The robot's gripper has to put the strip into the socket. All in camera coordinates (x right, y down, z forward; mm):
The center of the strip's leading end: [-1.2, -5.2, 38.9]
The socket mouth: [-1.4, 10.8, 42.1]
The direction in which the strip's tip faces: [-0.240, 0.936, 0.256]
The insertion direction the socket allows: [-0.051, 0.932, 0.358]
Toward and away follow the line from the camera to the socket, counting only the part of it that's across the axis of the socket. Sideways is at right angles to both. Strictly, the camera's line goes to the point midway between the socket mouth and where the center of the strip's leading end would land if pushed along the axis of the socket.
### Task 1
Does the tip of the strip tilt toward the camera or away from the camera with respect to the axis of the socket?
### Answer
toward
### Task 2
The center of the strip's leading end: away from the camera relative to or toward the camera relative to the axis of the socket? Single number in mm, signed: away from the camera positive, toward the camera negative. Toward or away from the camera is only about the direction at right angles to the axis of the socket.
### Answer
2.8
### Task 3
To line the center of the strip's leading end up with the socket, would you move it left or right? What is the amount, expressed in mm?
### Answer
right, 0.5 mm
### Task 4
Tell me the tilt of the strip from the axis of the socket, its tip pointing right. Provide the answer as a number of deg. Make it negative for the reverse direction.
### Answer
-11.0
